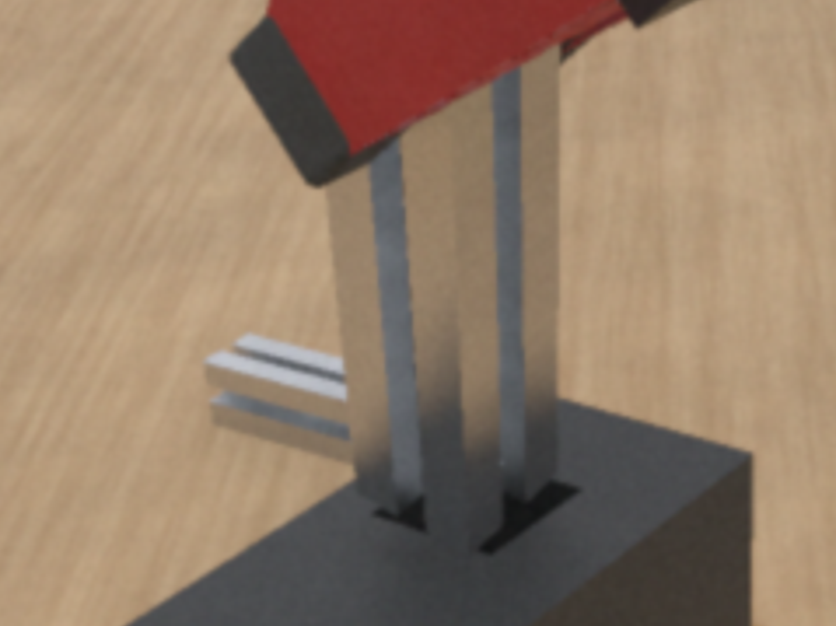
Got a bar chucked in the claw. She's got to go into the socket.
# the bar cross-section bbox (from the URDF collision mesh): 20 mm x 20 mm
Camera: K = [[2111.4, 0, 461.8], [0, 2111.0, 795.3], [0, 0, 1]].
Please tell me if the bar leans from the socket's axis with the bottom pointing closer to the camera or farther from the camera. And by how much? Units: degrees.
farther, 17°

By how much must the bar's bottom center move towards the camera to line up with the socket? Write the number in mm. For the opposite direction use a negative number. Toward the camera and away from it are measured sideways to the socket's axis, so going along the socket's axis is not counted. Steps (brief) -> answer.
Bottom at (457, 482), socket at (477, 501)
Gap along the axis ≈ 4.6 mm
Pushed straight in, it lands at (459, 511)
Its miss has a component of 8.4 px closer to the camera
Scale that way ≈ 3.48 px/mm
Offset = 8.4 / 3.48 = 2.4 mm
Answer: -2.4

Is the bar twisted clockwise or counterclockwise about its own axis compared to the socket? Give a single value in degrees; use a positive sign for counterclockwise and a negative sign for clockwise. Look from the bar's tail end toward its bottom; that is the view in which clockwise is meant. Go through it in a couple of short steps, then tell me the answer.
Across its bottom, its midline runs from (401, 452) to (514, 513)
Matched to the socket, that would run from (401, 452) to (515, 512)
So it's rolled about 1° clockwise
Answer: -1
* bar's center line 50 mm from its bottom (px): (442, 185)
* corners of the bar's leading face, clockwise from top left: (356, 493), (446, 412), (557, 471), (469, 556)
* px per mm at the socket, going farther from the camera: 3.5
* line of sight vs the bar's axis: 45°
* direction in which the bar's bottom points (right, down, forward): [0.03, 0.59, 0.80]
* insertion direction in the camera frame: [0.07, 0.80, 0.60]
